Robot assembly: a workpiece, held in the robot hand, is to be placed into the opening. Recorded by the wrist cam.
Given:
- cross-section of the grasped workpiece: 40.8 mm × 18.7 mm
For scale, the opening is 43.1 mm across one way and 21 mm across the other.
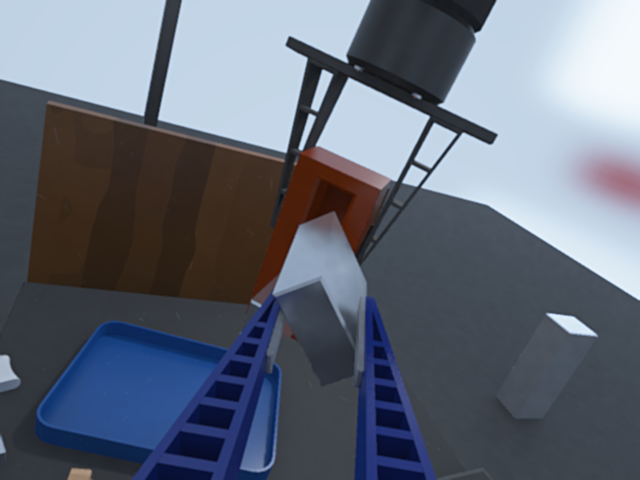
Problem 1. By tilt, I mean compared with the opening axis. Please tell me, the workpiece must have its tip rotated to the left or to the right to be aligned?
To the right.

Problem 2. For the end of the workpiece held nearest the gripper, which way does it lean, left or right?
right

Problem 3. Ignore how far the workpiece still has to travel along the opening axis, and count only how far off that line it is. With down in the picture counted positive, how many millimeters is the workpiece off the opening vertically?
5.7 mm

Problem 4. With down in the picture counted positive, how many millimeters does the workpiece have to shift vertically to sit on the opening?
-5.7 mm

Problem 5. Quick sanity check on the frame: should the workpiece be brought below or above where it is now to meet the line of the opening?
Above

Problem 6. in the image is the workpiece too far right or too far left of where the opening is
too far right

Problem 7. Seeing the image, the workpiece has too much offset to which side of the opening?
The right

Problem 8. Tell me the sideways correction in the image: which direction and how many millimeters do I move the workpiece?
Left, 16.9 mm

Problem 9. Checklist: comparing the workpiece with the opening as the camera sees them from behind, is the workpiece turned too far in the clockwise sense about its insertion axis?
No

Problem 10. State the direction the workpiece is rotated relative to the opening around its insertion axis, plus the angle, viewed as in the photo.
counterclockwise, 45°

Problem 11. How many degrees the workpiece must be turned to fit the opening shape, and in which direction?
45° clockwise

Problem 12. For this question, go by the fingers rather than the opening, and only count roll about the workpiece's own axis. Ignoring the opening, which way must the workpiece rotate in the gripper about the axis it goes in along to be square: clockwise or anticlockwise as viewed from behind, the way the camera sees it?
clockwise
